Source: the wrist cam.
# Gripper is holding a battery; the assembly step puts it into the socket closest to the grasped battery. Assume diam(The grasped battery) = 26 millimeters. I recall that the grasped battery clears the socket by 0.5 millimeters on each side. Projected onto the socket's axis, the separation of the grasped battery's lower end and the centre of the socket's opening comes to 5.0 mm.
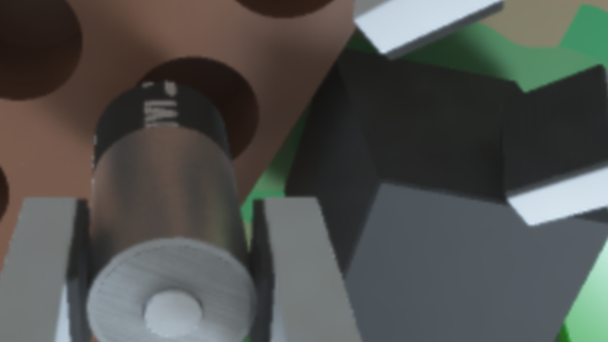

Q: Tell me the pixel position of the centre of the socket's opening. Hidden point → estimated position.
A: [192, 116]

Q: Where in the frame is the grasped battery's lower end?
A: [160, 139]

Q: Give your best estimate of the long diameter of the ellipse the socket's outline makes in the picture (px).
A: 133 px

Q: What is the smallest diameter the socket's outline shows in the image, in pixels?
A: 115 px

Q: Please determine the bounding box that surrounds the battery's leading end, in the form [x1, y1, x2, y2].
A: [94, 81, 225, 193]

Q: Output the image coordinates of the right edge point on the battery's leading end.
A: [225, 136]

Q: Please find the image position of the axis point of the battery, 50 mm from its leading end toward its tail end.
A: [172, 309]

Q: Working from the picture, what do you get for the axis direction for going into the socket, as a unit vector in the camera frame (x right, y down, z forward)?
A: [0.00, -0.47, 0.88]

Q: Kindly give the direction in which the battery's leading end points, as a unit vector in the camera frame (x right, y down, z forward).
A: [-0.05, -0.47, 0.88]

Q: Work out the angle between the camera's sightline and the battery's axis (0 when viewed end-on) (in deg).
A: 30.8 degrees

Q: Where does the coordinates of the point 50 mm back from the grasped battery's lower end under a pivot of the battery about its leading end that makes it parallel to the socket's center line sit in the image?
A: [156, 309]

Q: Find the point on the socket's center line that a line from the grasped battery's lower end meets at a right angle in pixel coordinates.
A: [193, 129]

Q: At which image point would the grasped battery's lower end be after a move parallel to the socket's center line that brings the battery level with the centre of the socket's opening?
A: [160, 126]

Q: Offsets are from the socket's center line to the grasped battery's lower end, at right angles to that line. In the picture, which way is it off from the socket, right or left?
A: left

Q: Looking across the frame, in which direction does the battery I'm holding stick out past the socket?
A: To the left.

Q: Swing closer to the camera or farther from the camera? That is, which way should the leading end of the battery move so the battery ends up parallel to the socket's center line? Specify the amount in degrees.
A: Farther, 0.1 degrees

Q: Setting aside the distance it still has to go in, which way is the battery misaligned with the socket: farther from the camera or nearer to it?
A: Farther

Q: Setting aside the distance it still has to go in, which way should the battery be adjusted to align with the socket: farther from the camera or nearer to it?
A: Nearer
